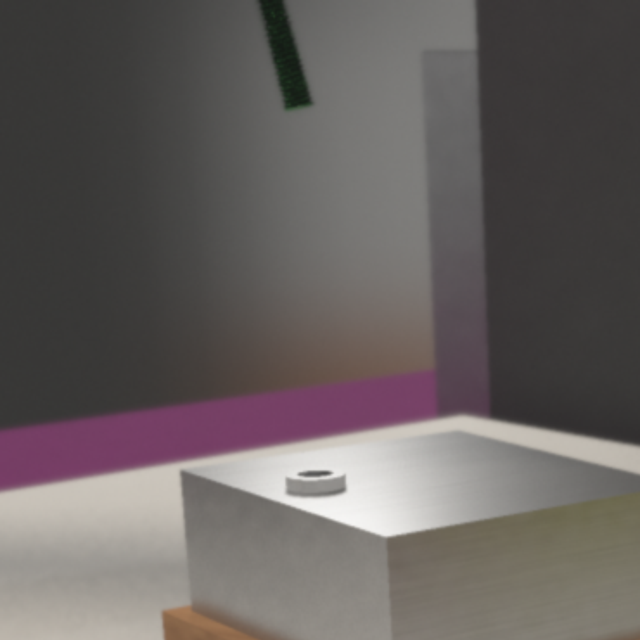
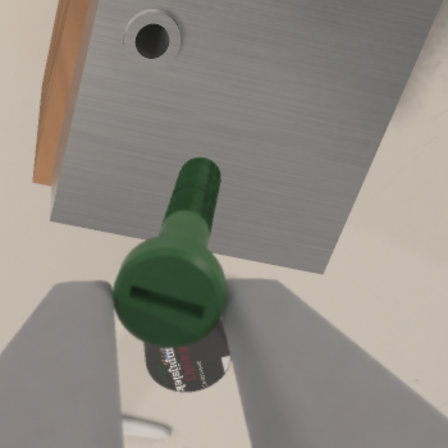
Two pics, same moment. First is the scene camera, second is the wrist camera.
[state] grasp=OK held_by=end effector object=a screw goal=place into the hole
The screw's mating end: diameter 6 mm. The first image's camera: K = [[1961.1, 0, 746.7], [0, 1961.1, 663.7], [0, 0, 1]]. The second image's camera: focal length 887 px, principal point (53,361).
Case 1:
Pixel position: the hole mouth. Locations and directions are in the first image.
(315,473)

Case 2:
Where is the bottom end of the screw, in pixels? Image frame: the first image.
(299,107)

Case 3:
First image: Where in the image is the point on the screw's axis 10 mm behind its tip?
(284,51)

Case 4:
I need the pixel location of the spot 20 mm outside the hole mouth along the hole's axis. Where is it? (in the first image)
(308,370)

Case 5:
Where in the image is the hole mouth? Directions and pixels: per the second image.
(152,41)

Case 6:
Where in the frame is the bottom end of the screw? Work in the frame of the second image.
(199,176)

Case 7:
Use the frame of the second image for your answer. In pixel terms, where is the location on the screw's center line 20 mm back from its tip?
(185,230)

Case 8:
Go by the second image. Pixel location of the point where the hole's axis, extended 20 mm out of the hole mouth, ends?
(159,72)

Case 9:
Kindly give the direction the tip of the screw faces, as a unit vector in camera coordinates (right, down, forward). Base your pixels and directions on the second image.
[0.22, -0.50, 0.84]

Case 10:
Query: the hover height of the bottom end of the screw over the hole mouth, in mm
67.9

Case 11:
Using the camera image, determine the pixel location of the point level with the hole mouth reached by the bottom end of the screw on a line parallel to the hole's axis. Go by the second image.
(161,40)

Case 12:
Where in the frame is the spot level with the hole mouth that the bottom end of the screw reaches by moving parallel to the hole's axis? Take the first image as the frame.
(322,472)

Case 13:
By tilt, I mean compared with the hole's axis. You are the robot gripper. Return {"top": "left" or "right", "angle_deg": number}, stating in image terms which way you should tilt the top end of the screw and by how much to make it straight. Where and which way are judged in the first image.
{"top": "right", "angle_deg": 11.8}

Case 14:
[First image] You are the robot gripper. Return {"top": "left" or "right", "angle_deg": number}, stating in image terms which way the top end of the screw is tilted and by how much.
{"top": "left", "angle_deg": 11.8}

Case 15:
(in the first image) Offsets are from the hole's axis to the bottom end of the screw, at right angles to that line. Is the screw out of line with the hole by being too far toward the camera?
No

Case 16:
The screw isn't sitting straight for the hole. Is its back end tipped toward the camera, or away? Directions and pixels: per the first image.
Toward

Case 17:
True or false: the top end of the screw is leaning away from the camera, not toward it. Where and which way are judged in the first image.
False
